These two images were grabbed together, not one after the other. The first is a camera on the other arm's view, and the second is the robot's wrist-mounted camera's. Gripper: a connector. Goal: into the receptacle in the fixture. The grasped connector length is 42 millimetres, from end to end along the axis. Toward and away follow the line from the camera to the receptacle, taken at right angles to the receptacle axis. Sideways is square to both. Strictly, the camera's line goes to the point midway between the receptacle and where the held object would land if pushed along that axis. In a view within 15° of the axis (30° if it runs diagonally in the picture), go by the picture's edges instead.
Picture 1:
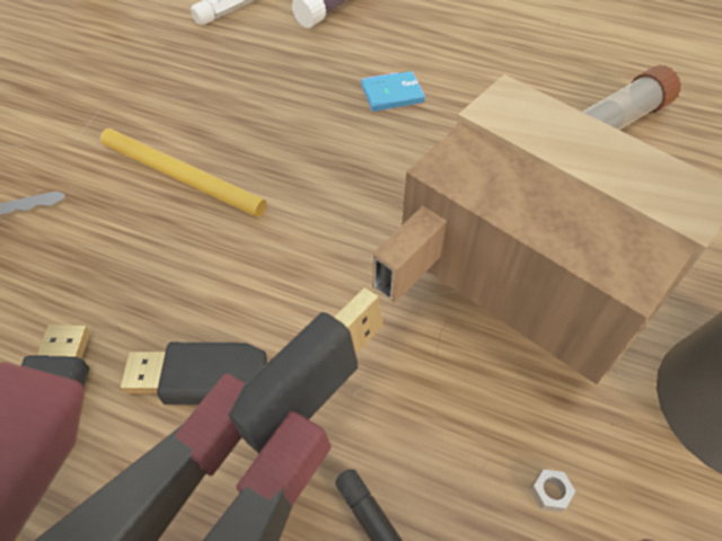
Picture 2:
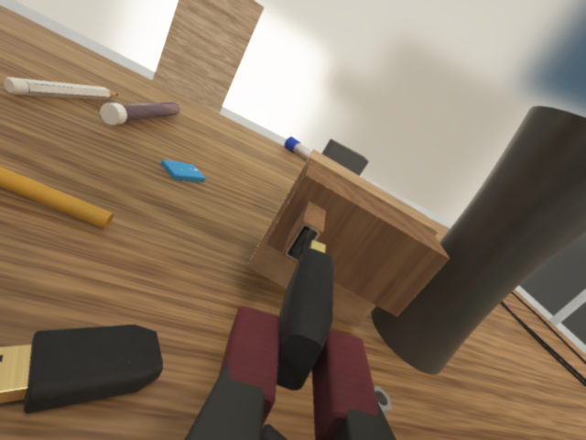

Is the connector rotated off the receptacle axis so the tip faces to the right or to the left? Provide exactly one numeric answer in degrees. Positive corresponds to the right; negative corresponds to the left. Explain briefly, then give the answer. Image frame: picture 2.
Tip at (312, 258)
30 mm back along its center line: (301, 321)
If it were straight, that would be at (301, 321)
The difference has a component of 0.0 px to the right
At about 4.43 px/mm, that's 0.0 / 4.43 = 0.0 mm
Its tail end leans asin(0.0 / 30) = 0° that way
=> 0

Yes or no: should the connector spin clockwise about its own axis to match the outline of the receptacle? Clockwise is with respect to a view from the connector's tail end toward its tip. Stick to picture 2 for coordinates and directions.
yes

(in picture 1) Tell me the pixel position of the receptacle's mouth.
(383, 279)

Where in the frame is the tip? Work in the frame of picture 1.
(374, 306)

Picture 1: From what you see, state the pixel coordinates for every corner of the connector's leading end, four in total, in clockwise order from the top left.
(364, 286), (378, 295), (383, 325), (370, 317)

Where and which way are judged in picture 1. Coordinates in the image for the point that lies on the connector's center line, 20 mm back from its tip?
(317, 363)

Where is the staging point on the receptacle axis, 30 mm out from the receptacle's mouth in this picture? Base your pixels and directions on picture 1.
(300, 360)

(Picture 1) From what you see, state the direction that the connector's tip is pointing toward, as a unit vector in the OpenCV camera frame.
[0.66, -0.62, 0.43]

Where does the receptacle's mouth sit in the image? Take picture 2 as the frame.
(302, 243)

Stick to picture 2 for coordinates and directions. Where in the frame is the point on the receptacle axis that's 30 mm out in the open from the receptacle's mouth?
(289, 295)

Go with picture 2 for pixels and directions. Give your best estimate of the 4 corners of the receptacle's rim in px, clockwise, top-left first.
(304, 224), (318, 232), (299, 261), (286, 253)

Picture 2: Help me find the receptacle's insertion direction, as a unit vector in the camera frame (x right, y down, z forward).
[0.13, -0.37, 0.92]

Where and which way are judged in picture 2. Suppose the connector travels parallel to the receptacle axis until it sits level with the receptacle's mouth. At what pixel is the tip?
(314, 246)

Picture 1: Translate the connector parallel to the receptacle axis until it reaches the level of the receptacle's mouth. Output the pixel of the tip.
(396, 285)

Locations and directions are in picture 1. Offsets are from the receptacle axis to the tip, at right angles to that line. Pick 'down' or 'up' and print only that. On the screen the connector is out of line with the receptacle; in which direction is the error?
down

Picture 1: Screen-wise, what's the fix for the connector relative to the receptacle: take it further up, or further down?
Take it further up on the screen.
